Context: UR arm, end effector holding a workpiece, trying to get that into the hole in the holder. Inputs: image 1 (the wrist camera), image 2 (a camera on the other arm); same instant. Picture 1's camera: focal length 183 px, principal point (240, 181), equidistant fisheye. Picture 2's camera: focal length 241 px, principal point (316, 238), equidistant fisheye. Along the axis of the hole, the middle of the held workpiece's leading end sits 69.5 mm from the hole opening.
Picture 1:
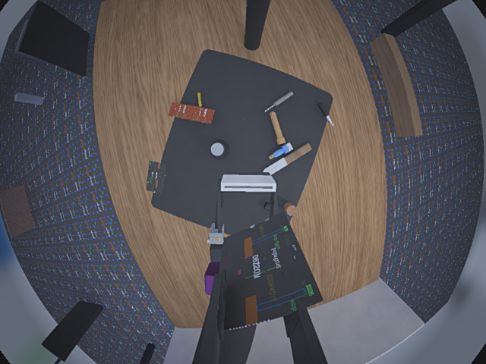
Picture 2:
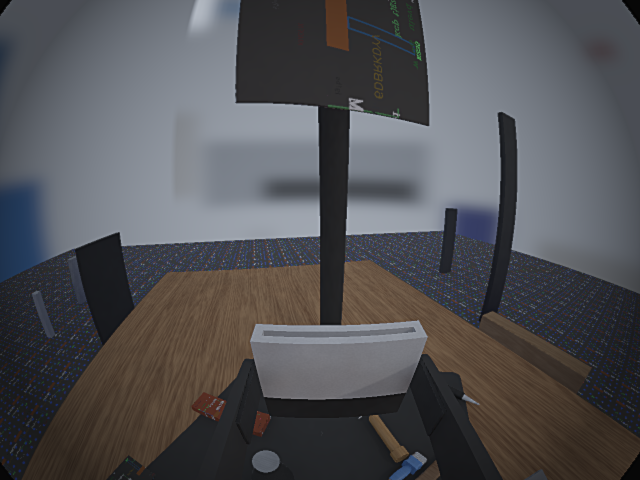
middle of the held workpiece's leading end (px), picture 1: (253, 225)
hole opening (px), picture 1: (248, 187)
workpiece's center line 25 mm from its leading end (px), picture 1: (255, 243)
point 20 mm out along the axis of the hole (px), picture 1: (249, 193)
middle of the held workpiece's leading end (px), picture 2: (358, 111)
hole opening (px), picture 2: (340, 334)
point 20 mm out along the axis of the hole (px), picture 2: (344, 286)
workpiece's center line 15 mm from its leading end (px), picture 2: (356, 53)
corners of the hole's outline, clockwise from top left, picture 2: (263, 330), (413, 326), (416, 331), (261, 335)
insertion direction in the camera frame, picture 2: [0.00, 0.94, 0.33]
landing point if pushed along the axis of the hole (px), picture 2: (345, 353)
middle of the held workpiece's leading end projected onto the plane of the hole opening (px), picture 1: (249, 195)
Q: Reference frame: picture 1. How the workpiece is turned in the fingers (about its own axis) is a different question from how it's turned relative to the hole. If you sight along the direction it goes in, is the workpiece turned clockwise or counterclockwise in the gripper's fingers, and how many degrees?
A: Counterclockwise, 29 degrees
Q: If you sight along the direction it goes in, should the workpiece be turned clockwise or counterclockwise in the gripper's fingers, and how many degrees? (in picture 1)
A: Clockwise, 29 degrees
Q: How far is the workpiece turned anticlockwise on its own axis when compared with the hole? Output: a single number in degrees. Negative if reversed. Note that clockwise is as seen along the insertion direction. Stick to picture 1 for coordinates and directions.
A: 29
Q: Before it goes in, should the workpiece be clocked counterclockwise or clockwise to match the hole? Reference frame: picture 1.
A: clockwise
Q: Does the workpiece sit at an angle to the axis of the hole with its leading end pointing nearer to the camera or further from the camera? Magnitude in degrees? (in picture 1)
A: 0°
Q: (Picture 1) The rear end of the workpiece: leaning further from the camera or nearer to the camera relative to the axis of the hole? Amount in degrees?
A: 0°
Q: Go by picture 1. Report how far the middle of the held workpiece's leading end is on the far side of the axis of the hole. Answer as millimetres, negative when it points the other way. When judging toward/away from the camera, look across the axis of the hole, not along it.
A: 9.5
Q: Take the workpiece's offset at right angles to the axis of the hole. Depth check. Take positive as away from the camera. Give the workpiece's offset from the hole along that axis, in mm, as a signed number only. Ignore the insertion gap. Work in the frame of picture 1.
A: +9.5
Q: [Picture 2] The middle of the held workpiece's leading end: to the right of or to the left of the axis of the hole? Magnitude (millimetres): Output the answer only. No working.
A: right, 2.1 mm
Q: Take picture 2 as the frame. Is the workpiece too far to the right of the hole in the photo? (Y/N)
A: Y
